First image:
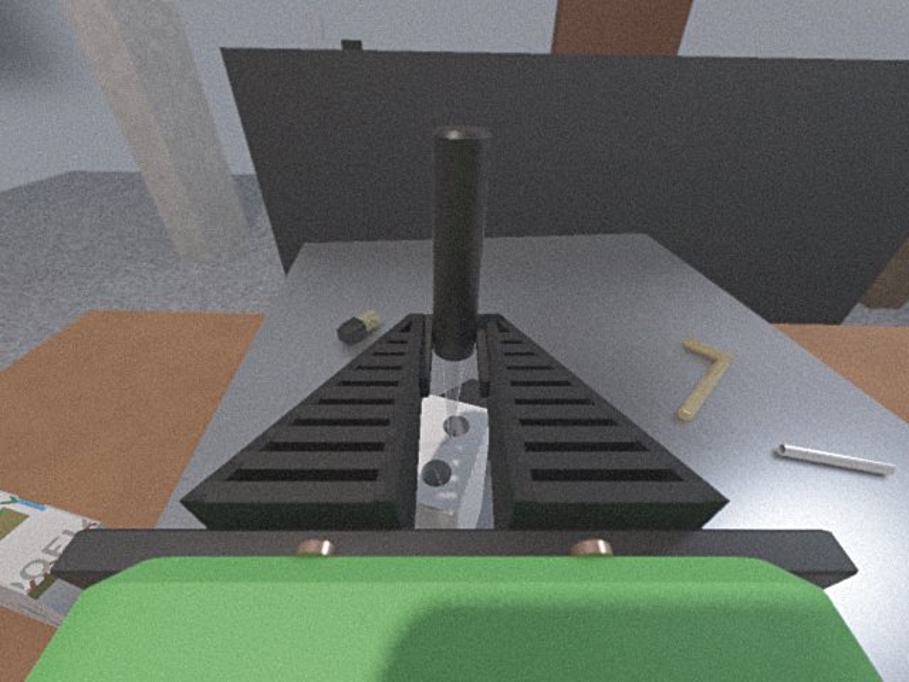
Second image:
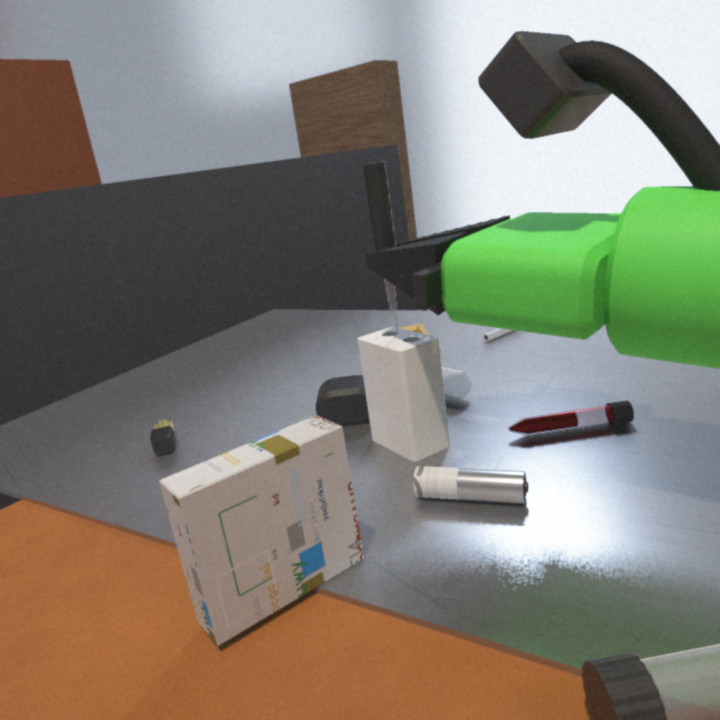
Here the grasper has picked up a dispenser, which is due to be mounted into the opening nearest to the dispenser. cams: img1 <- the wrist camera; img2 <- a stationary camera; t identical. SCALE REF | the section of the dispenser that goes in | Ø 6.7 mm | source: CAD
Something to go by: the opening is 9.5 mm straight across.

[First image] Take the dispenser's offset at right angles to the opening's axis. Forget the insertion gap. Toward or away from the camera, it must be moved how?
Away from the camera
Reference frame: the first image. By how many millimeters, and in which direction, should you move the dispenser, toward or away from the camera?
6.0 mm away from the camera
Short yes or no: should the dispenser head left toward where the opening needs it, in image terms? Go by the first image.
No
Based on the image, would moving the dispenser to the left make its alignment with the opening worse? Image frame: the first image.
Yes
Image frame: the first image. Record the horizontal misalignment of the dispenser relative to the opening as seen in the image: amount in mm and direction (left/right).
1.8 mm left
